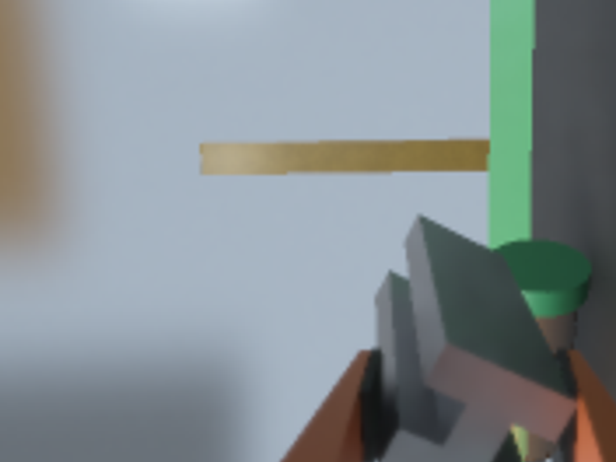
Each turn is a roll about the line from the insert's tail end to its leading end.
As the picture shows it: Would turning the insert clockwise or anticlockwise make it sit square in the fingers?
anticlockwise
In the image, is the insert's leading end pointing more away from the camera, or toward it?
away
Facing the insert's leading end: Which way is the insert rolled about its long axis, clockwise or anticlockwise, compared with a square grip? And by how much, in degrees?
28° anticlockwise
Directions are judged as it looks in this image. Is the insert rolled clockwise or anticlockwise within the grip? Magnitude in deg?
28° clockwise
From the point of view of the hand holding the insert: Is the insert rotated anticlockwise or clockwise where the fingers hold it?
clockwise
